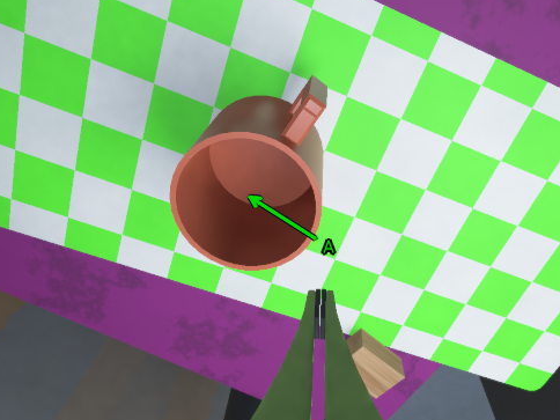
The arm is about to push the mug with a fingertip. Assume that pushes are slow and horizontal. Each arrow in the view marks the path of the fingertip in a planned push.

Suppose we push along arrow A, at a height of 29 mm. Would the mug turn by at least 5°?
Yes
